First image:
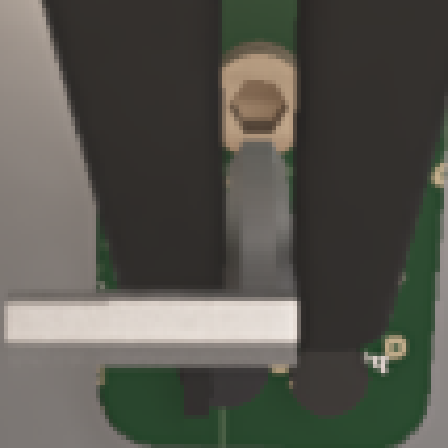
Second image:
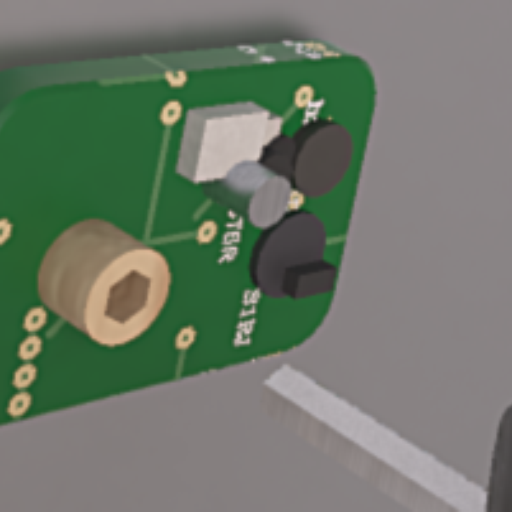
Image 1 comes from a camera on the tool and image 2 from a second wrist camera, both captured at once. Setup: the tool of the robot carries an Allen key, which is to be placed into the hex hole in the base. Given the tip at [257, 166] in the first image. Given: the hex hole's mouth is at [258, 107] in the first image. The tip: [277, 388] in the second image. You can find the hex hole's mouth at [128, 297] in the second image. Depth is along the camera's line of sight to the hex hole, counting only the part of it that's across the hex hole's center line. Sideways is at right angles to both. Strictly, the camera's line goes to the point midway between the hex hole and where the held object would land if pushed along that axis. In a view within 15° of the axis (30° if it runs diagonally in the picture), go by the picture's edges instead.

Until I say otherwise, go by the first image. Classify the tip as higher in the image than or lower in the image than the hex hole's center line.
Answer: Lower
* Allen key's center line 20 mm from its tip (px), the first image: [258, 240]
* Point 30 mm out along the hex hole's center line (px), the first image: [260, 202]
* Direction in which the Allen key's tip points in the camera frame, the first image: [0.00, -0.48, 0.88]
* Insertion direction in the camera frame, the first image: [0.00, -0.48, 0.88]
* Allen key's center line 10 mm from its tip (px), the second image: [374, 451]
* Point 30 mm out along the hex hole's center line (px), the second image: [405, 478]
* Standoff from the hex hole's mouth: 16.2 mm
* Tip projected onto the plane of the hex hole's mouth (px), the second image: [136, 296]
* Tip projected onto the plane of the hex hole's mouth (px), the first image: [256, 117]
